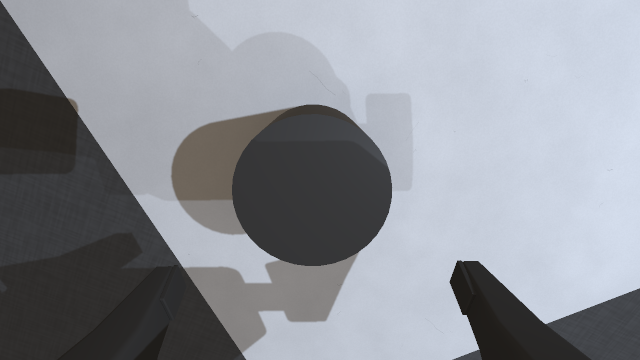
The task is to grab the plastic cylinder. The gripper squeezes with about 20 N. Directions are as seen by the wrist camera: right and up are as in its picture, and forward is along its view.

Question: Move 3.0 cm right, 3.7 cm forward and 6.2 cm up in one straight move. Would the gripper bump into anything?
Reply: Yes

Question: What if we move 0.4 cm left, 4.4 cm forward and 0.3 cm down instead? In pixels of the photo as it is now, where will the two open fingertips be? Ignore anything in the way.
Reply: (210, 255) and (409, 252)
